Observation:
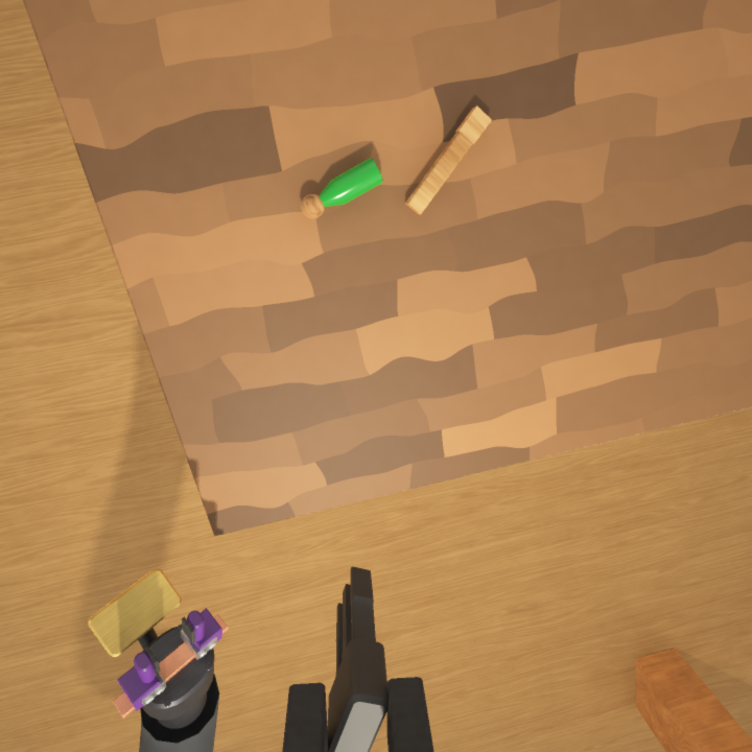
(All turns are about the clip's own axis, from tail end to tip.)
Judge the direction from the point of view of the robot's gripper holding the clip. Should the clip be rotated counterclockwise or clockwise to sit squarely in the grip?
counterclockwise
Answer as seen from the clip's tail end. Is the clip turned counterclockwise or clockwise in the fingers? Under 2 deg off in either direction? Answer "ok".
clockwise
